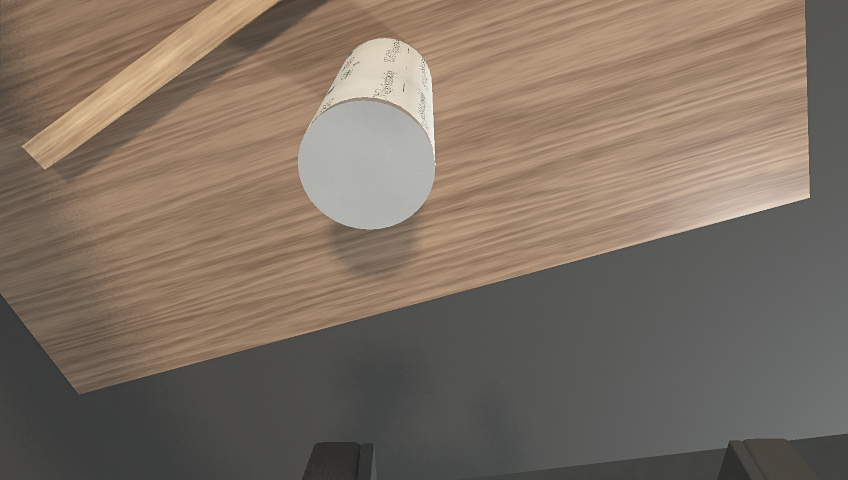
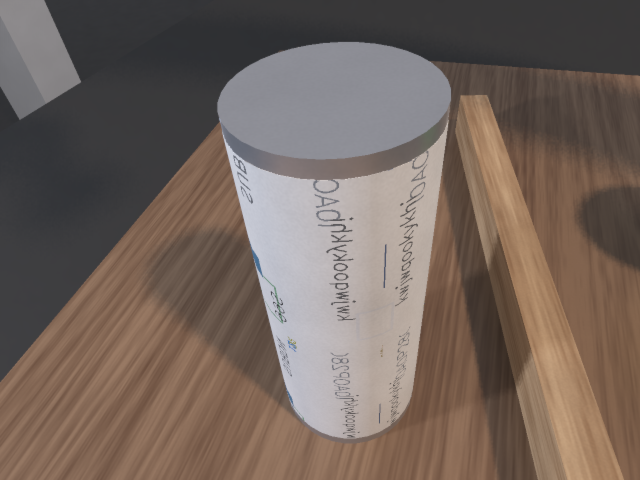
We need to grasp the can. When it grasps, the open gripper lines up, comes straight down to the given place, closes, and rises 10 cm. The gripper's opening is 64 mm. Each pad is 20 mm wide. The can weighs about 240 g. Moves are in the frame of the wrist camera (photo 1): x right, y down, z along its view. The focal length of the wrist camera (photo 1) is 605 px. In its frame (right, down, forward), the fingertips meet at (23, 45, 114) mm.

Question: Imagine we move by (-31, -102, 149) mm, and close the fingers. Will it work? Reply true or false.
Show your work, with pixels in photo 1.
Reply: Open fingertips: (333, 109) and (480, 108)
Their height above the table: 94 mm
Way in: a finger hits the can at (320, 162).
Answer: false
